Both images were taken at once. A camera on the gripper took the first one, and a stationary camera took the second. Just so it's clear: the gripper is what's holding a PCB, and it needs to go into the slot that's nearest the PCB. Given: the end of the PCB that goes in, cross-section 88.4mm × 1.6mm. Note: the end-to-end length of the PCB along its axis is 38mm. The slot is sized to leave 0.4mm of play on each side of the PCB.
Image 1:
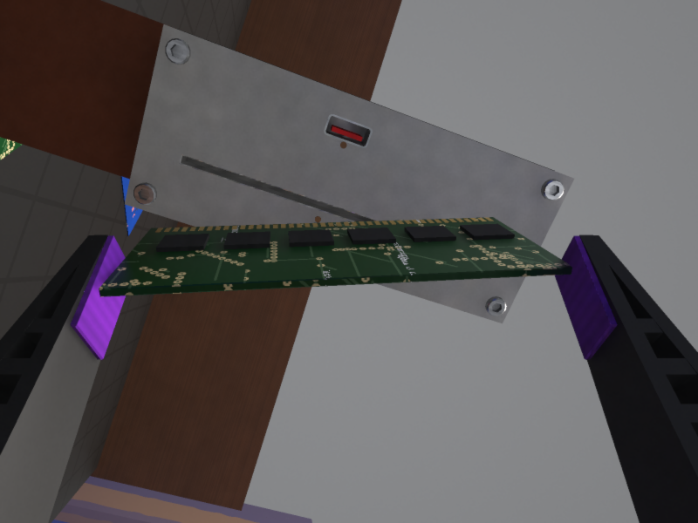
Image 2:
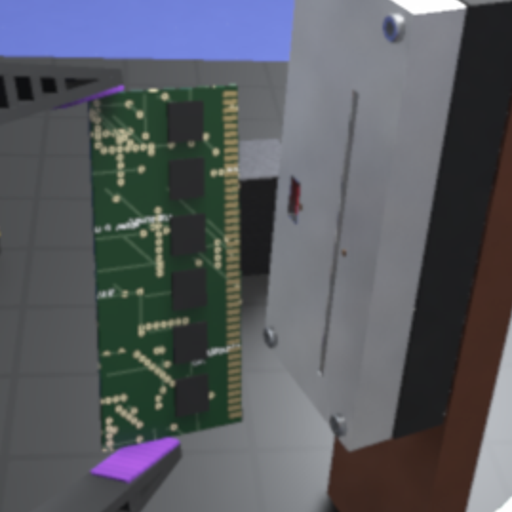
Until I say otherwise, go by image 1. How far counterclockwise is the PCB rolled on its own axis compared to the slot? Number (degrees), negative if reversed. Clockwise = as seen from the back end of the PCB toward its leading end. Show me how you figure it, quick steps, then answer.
Across its leading end, its midline runs from (160, 230) to (484, 220)
Matched to the slot, that would run from (163, 174) to (471, 269)
So it's rolled about 19° counterclockwise
Answer: +19
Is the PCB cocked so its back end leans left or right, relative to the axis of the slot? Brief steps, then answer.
Leading end at (329, 225)
30 mm back along its center line: (344, 265)
If it were straight, that would be at (332, 262)
The difference has a component of 12.1 px right
At about 4.98 px/mm, that's 12.1 / 4.98 = 2.4 mm
Its back end leans asin(2.4 / 30) = 5° that way, so its leading end points left
Answer: right
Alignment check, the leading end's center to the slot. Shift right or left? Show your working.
Leading end at (329, 225), slot at (322, 206)
Gap along the axis ≈ 28.0 mm
Pushed straight in, it lands at (327, 202)
Its miss has a component of 5.4 px right
Scale that way ≈ 3.19 px/mm
Offset = 5.4 / 3.19 = 1.7 mm
Answer: left
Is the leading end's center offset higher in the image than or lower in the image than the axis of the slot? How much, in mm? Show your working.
Leading end at (329, 225), slot at (322, 206)
Gap along the axis ≈ 28.0 mm
Pushed straight in, it lands at (327, 202)
Its miss has a component of 3.8 px up in the image
Scale that way ≈ 3.14 px/mm
Offset = 3.8 / 3.14 = 1.2 mm
Answer: 1.2 mm higher
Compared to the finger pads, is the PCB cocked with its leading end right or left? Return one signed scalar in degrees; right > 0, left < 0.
-7
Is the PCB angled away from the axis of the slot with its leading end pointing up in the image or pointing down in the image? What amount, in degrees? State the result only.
1° up
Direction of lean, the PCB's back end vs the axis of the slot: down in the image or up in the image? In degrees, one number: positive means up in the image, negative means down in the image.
-1
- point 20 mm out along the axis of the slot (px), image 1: (322, 222)
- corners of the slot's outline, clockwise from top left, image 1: (187, 157), (448, 245), (445, 251), (185, 164)
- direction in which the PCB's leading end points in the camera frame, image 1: [-0.13, -0.34, 0.93]
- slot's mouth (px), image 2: (336, 244)
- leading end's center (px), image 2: (239, 257)
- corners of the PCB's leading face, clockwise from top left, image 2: (235, 93), (238, 94), (242, 414), (239, 412)
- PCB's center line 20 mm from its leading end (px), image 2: (166, 268)
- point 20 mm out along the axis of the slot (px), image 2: (269, 259)
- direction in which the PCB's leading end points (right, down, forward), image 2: [0.88, -0.10, 0.46]
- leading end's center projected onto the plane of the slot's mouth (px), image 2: (333, 237)
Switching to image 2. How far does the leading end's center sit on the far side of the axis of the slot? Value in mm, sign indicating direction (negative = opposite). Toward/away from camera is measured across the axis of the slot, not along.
+0.6
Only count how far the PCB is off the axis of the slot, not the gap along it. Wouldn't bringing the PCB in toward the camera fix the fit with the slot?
Yes
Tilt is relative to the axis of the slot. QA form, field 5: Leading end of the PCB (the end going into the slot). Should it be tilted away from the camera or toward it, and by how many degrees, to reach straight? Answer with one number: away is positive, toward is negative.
-3°
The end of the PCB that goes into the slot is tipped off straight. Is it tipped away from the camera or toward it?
away
